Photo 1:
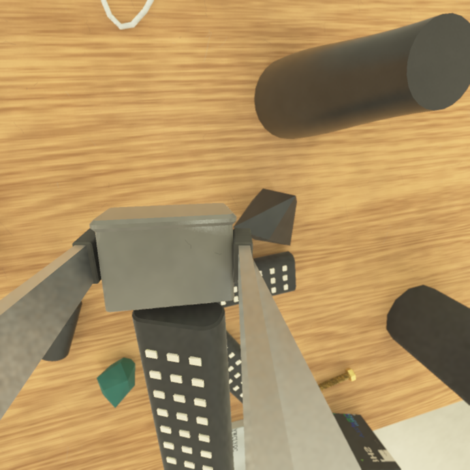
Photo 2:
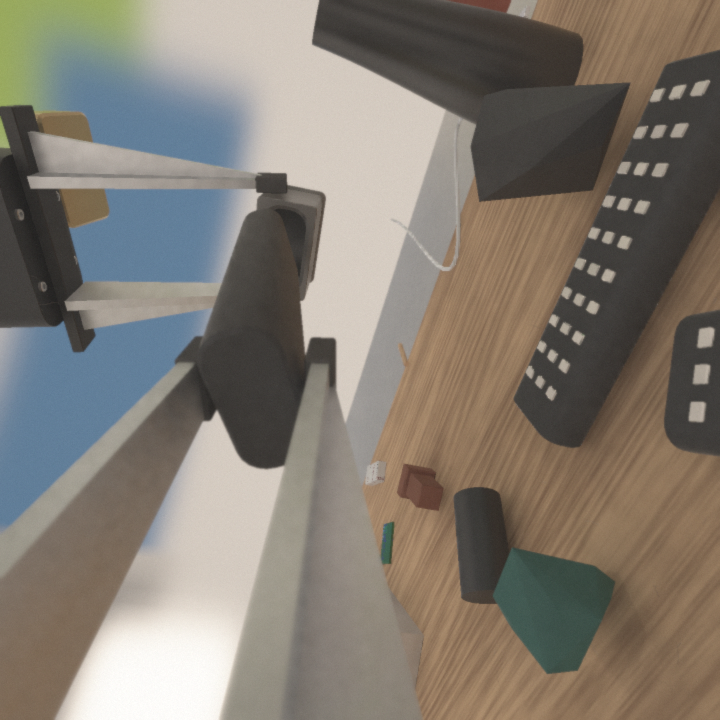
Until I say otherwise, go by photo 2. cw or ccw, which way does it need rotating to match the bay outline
cw

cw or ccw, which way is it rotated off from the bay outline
ccw

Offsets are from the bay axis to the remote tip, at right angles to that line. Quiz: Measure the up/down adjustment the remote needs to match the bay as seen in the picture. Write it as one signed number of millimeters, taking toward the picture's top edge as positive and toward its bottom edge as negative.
-3 mm

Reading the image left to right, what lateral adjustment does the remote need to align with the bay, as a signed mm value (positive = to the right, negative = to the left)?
+4 mm

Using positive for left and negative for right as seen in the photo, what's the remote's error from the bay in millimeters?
+4 mm

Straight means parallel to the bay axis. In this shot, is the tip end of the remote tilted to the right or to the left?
It's tilted to the left.

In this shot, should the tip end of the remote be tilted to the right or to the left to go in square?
It should be tilted to the right.

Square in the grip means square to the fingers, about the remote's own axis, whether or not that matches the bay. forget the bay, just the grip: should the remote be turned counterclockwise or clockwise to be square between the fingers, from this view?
clockwise

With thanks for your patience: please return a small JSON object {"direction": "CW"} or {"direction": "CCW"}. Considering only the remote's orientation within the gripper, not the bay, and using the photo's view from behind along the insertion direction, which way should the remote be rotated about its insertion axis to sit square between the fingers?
{"direction": "CW"}

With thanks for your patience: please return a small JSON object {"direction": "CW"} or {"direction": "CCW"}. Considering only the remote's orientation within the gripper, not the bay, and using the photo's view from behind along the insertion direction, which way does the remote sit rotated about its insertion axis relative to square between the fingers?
{"direction": "CCW"}
